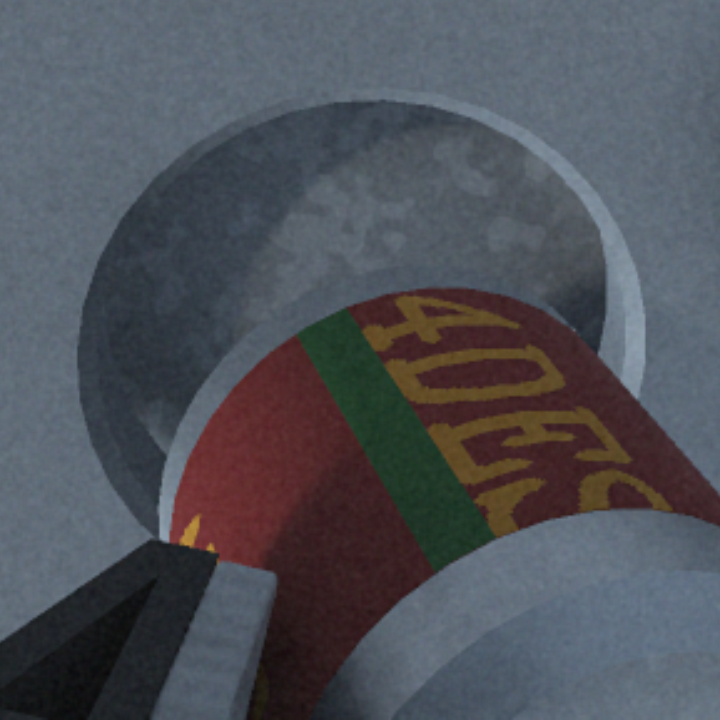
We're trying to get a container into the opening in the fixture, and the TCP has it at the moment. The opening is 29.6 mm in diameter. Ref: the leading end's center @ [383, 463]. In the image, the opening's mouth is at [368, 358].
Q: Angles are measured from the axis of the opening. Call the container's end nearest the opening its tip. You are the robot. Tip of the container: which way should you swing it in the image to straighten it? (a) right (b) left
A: a

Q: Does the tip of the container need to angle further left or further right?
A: Further right

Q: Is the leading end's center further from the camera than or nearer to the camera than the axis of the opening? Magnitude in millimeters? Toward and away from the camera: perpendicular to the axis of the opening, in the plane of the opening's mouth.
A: 0.6 mm nearer

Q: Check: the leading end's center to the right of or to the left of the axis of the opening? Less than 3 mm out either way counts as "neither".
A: neither

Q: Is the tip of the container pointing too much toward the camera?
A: Yes

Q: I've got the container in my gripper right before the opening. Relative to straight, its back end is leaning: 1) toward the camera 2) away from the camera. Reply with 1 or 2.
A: 2

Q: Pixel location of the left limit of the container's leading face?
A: [195, 512]

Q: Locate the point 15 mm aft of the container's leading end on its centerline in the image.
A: [478, 623]

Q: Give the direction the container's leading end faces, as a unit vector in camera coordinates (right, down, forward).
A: [-0.39, -0.27, 0.88]

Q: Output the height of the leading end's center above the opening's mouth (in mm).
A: 14.4

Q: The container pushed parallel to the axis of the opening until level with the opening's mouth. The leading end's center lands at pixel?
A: [370, 347]
